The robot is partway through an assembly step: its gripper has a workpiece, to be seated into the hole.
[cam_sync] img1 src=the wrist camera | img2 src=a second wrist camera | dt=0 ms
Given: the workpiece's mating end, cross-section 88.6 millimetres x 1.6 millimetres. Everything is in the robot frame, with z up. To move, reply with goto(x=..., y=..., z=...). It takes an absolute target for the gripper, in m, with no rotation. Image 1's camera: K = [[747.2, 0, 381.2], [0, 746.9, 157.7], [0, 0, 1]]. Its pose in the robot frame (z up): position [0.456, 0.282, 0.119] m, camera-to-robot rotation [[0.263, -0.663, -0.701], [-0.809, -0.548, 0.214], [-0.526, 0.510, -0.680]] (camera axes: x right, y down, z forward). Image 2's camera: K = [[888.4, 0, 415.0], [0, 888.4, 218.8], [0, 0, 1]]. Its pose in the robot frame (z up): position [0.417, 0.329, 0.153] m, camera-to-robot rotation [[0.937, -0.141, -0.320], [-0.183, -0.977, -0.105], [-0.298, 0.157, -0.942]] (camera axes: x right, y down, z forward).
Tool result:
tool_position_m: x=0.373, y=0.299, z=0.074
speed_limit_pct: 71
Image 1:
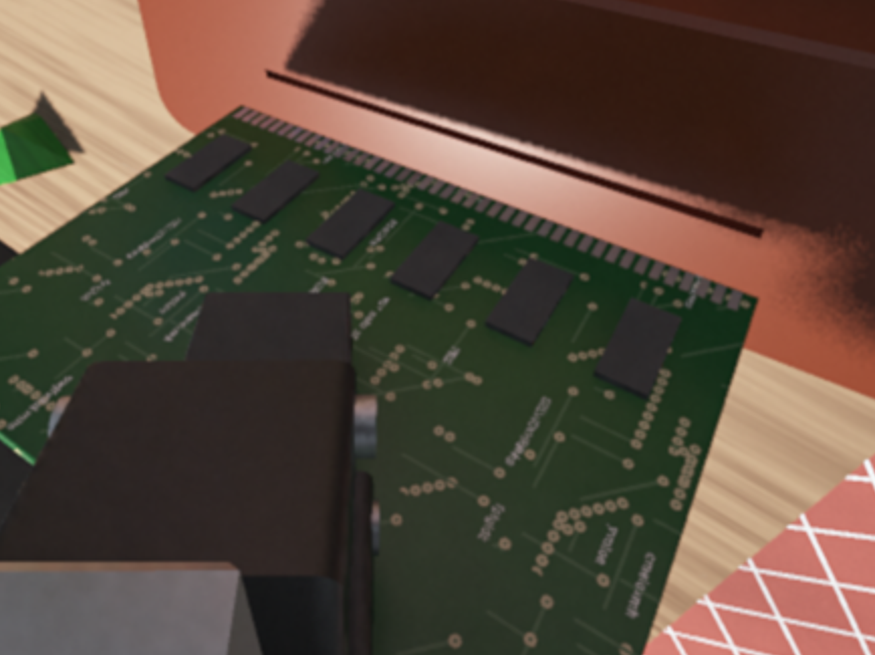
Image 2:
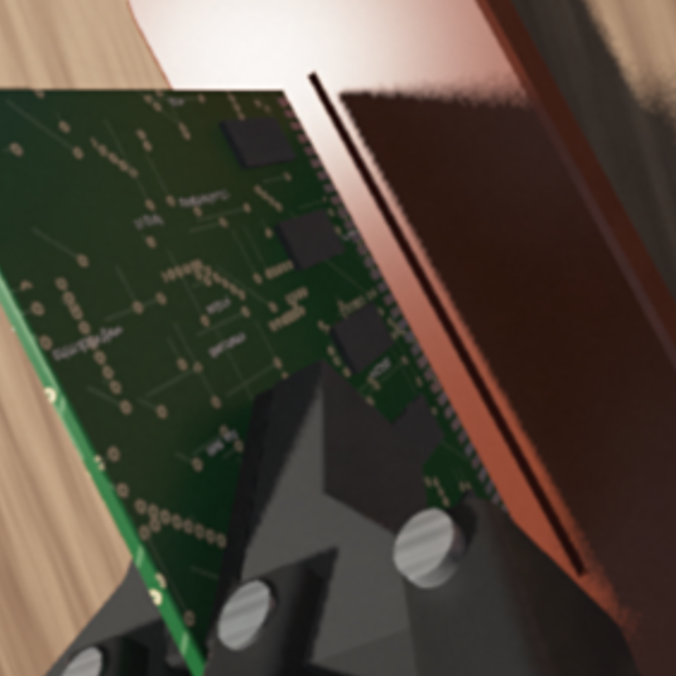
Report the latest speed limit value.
71%
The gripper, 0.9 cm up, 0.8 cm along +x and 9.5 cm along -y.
goto(x=0.381, y=0.204, z=0.083)
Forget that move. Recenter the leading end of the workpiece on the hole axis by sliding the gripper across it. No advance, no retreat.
goto(x=0.374, y=0.301, z=0.074)
